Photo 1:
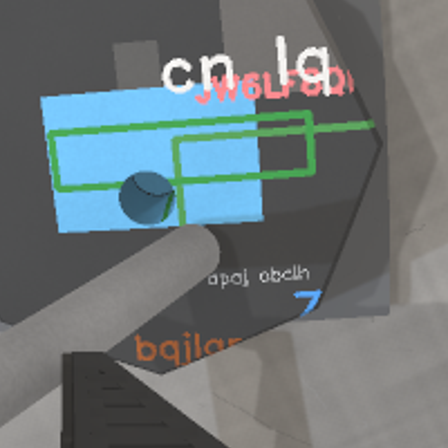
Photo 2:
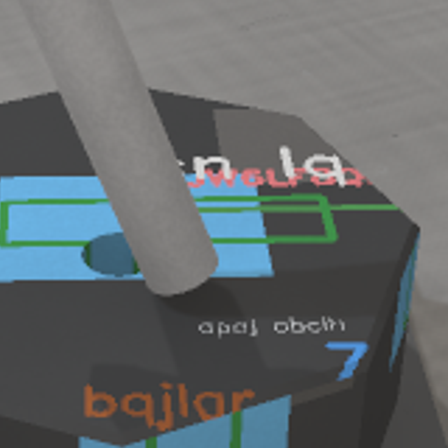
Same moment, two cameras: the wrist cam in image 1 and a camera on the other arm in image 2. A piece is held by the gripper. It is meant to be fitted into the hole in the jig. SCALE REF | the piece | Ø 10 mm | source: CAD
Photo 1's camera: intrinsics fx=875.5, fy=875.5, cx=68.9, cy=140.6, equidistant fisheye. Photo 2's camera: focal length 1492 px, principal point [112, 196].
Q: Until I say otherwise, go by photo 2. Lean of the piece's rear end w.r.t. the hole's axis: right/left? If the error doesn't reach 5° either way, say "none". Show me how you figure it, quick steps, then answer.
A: Tip at [182, 271]
30 mm back along its center line: [97, 76]
If it were straight, that would be at [188, 69]
The difference has a component of 90.8 px left
At about 8.27 px/mm, that's 90.8 / 8.27 = 11.0 mm
Its rear end leans asin(11.0 / 30) = 22° that way, so its tip points right
Answer: Left

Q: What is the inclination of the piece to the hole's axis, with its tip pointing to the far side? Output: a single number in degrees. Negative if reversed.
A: -4

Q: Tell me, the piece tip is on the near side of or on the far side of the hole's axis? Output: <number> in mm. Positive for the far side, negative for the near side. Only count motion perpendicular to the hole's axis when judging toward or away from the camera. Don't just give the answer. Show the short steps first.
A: Photo 2: tip at [182, 271], hole at [119, 254]
Photo 1: tip at [194, 250], hole at [147, 198]
Let g be the gap along the axis, d the offset away from photo 2's camera, and s the offset to the right in photo 2
s ≈ 8.5 mm
In photo 2 it looks -2.2 mm out along the axis: 0.81 g + 0.58 d - 0.01 s = -2.2
In photo 1 it looks 5.9 mm out along the axis: 0.33 g - 0.88 d - 0.35 s = 5.9
Solving: g = 3.6 mm, d = -8.7 mm
Answer: -8.7

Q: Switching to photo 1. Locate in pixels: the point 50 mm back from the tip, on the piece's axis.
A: [32, 358]

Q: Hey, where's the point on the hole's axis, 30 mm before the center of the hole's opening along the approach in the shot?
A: [124, 261]

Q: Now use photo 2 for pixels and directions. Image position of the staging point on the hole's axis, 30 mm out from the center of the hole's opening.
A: [119, 60]

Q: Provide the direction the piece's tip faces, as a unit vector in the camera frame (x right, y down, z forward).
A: [0.37, 0.81, 0.45]

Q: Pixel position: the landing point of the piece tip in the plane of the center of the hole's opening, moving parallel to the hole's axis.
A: [181, 293]

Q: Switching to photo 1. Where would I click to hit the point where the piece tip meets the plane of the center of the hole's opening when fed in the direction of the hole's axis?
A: [195, 243]
